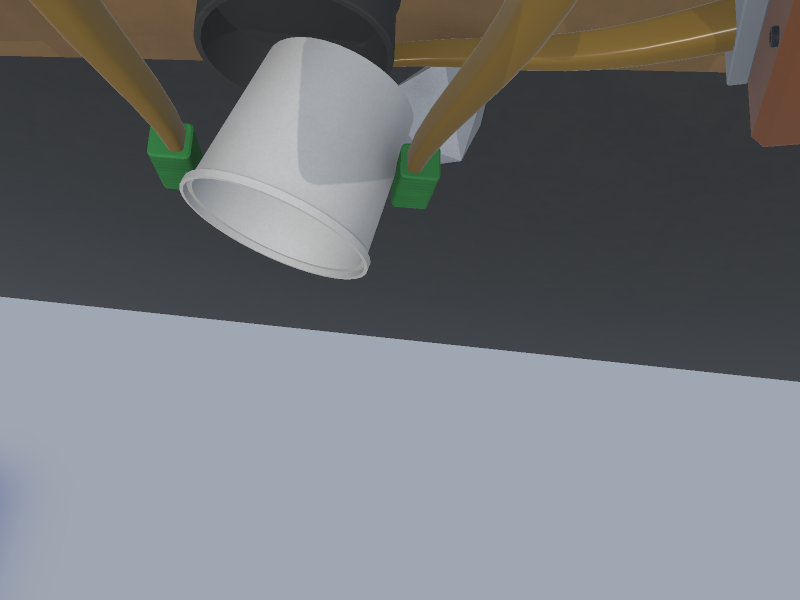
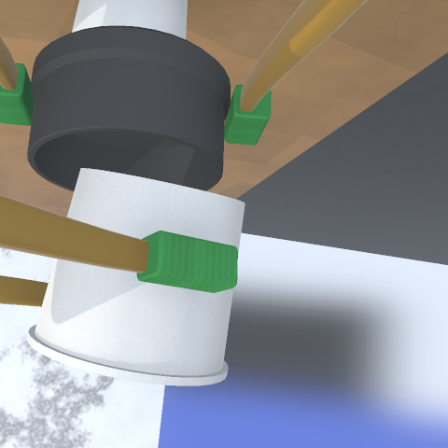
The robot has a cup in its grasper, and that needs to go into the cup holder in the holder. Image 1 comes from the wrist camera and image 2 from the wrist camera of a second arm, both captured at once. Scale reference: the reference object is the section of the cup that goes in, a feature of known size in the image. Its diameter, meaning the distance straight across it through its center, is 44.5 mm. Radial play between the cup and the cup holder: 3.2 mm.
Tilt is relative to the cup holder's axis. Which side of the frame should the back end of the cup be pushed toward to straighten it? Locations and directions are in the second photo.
Right
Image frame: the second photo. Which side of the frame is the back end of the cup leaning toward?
Left
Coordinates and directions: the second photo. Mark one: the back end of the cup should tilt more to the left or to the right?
right
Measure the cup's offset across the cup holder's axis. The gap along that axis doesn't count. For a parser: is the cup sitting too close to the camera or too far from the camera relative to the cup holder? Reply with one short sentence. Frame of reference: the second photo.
It is too close to the camera.
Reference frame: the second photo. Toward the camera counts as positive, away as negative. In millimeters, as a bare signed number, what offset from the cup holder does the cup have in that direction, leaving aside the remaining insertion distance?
9.4
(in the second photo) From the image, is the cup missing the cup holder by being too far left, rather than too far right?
No
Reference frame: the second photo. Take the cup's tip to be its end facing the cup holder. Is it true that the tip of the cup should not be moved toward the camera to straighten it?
Yes
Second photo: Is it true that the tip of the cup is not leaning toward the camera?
No
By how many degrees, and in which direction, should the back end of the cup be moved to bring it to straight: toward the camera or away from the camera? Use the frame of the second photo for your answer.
18°, toward the camera
